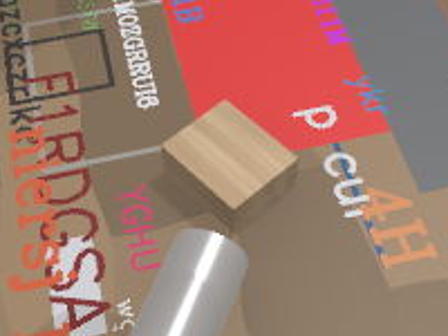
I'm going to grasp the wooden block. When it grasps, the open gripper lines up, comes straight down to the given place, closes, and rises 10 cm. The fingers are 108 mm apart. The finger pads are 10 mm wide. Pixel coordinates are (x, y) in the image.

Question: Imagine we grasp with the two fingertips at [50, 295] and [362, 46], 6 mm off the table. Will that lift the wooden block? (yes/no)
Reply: yes
